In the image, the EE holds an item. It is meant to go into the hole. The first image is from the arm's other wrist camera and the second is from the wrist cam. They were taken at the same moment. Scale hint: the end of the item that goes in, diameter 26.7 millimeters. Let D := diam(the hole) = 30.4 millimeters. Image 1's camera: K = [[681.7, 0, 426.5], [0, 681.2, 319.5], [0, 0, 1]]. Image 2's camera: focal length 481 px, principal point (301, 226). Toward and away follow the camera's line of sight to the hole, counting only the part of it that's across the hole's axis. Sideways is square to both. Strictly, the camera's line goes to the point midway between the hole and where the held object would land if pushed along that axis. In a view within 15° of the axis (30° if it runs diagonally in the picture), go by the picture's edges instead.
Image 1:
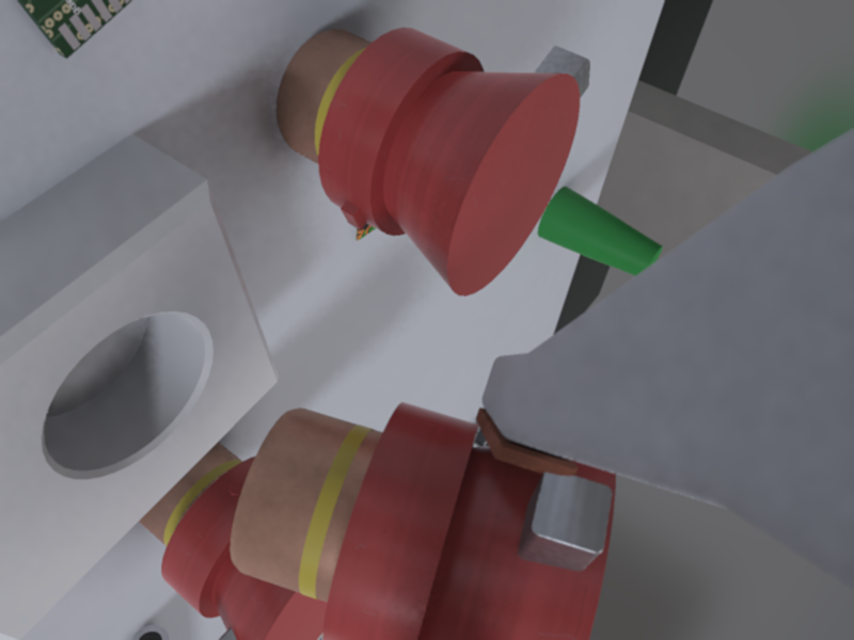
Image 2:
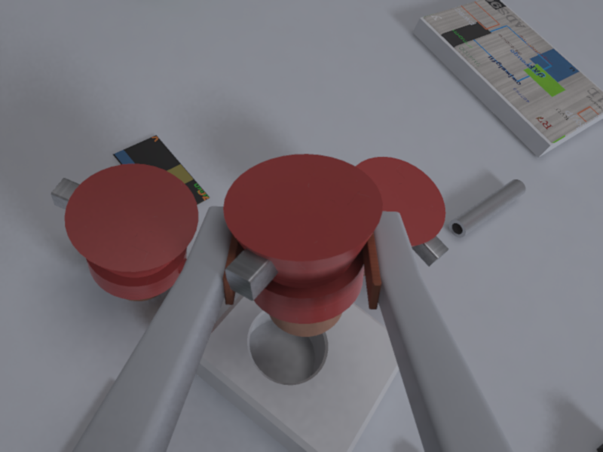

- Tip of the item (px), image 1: (268, 485)
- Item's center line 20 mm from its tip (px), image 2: (304, 268)
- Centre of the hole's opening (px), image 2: (288, 342)
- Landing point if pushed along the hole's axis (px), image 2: (289, 330)
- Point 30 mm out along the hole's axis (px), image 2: (307, 315)
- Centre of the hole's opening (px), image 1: (136, 396)
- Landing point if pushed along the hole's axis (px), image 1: (157, 397)
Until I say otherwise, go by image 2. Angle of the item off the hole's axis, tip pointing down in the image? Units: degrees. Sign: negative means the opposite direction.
14
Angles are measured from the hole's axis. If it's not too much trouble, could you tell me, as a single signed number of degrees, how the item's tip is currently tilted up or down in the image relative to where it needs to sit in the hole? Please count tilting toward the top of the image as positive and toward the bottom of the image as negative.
-14°
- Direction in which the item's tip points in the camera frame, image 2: [0.02, 0.71, 0.71]
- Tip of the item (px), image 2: (305, 305)
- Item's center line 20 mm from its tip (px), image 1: (387, 524)
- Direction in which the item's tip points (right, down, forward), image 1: [-0.96, -0.27, 0.13]
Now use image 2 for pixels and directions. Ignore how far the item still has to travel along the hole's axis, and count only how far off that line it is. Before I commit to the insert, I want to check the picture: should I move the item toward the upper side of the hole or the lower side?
Move it toward the lower side in the picture.
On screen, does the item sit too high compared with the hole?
Yes
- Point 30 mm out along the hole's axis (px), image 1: (266, 501)
